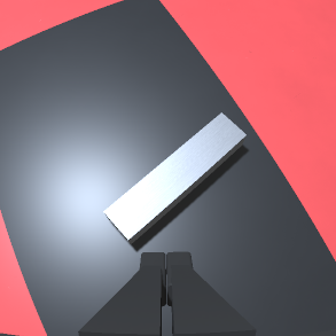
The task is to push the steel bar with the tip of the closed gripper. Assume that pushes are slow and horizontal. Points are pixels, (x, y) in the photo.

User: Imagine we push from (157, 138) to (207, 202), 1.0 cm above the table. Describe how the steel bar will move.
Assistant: It slides, and turns clockwise by about 40° (seen from above).
